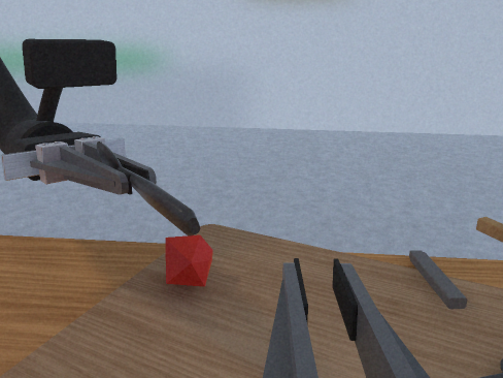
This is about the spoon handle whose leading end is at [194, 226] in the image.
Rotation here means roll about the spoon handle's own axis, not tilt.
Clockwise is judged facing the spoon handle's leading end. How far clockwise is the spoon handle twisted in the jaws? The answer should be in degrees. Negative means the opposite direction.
-20

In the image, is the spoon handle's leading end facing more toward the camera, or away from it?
Toward

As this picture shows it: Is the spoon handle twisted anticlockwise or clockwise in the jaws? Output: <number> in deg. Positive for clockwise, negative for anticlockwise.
-20
